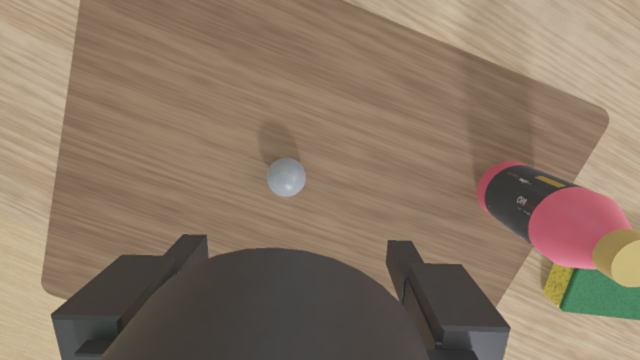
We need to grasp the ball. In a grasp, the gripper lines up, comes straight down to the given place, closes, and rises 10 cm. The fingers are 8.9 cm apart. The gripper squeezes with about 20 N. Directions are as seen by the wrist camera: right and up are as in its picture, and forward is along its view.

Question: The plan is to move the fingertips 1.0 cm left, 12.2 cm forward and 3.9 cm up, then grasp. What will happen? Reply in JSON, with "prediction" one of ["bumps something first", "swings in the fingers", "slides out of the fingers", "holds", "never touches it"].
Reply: {"prediction": "holds"}

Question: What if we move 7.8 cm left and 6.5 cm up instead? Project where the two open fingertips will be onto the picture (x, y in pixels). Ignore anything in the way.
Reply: (51, 115) and (230, 121)

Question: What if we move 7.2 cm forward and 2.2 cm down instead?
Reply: (243, 255) and (365, 259)

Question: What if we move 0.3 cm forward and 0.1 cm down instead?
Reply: (210, 246) and (385, 251)

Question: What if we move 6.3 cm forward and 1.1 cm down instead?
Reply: (239, 243) and (367, 247)

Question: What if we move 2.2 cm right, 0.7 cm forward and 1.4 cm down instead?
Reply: (254, 269) and (426, 274)

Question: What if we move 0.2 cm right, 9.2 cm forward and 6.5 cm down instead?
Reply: (251, 304) and (364, 307)

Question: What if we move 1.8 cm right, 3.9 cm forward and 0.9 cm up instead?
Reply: (259, 218) and (402, 222)

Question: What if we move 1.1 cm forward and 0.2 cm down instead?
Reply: (215, 246) and (382, 251)
